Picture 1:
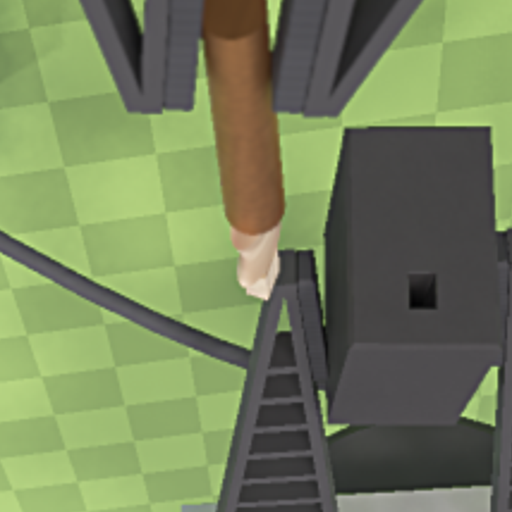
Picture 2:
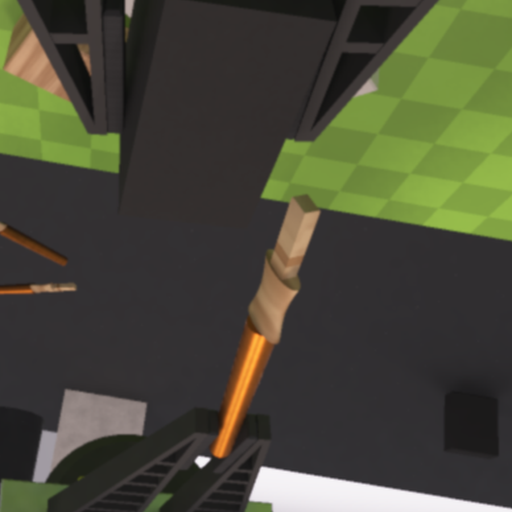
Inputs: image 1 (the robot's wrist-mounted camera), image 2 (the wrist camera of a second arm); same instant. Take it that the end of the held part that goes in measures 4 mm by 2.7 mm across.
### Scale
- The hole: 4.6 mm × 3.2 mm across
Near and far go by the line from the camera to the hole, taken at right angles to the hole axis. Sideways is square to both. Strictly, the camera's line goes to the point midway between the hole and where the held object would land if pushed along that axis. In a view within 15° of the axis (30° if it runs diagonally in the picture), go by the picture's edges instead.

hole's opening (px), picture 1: [422, 290]
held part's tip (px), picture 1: [262, 282]
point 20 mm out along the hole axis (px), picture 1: [450, 221]
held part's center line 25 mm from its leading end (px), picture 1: [255, 215]
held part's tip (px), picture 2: [306, 203]
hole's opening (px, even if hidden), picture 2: [181, 186]
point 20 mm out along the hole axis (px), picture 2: [155, 271]
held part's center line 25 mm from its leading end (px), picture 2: [267, 312]
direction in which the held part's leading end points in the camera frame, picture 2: [0.08, -0.63, -0.77]
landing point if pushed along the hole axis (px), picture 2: [309, 198]
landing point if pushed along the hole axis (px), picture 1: [262, 285]
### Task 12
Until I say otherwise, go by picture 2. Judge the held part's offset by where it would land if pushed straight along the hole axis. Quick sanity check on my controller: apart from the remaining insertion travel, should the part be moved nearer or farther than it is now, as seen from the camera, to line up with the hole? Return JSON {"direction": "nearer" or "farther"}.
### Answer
{"direction": "nearer"}
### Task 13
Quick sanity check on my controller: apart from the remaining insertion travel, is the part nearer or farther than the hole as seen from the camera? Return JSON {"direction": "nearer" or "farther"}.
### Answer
{"direction": "farther"}
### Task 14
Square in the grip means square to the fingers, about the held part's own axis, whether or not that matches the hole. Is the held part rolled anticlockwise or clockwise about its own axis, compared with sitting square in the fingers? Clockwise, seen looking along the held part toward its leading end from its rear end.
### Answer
clockwise
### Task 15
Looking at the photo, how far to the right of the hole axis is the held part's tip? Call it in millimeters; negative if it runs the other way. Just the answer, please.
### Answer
+17.8
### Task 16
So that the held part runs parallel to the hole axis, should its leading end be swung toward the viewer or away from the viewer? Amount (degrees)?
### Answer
4 degrees toward
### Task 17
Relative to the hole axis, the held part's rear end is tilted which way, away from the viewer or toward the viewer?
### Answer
toward
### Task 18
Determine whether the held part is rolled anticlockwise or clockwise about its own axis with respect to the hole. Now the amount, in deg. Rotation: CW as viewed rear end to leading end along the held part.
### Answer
20 degrees clockwise
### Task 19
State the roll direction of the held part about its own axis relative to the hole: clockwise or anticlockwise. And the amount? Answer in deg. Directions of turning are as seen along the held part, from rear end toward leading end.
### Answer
20 degrees clockwise
